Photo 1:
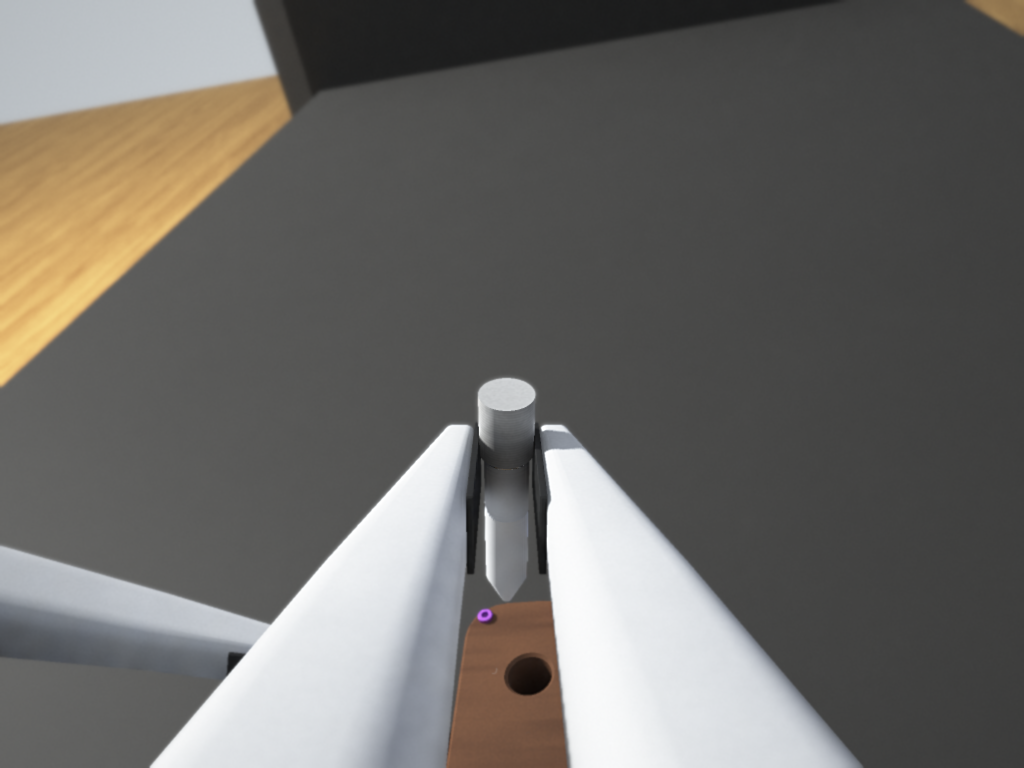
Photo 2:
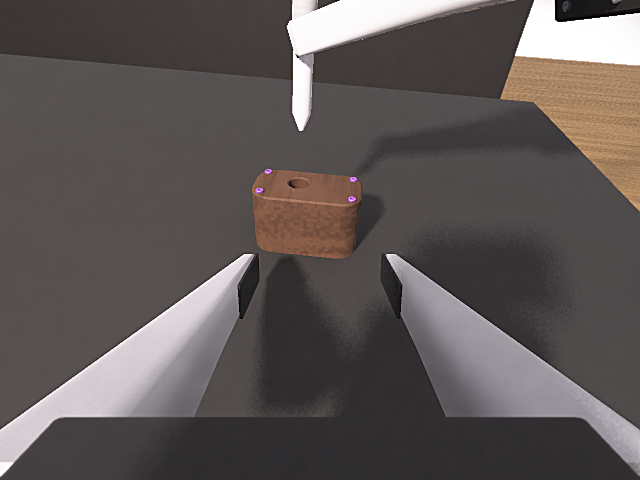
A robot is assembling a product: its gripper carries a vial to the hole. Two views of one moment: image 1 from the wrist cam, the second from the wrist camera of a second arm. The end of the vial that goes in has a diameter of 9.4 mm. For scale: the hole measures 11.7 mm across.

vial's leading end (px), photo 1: (506, 597)
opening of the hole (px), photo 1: (529, 674)
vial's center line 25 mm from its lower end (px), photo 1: (506, 520)
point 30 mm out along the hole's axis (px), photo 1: (507, 596)
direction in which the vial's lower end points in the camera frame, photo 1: [0.00, 0.82, 0.57]
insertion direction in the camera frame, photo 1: [0.19, 0.81, 0.56]
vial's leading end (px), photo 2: (301, 130)
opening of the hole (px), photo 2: (298, 182)
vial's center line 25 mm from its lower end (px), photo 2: (302, 77)
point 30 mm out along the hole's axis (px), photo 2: (298, 131)
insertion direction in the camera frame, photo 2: [-0.04, 0.78, 0.63]
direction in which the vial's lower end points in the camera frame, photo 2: [-0.05, 0.88, 0.47]
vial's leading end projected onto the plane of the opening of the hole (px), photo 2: (300, 182)
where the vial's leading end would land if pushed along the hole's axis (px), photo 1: (529, 677)

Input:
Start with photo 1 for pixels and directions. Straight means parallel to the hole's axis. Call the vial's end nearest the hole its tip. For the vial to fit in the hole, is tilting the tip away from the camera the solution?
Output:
No

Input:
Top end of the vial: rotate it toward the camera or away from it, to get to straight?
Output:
Away

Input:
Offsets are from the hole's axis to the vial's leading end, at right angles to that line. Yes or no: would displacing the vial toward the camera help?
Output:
No

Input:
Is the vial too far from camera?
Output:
No

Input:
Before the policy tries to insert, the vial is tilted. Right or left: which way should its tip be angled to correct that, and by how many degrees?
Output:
Right, 11 degrees

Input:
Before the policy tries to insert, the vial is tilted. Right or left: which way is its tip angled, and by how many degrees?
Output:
Left, 11 degrees

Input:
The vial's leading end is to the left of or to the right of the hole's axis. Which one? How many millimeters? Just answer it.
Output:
0.3 mm left
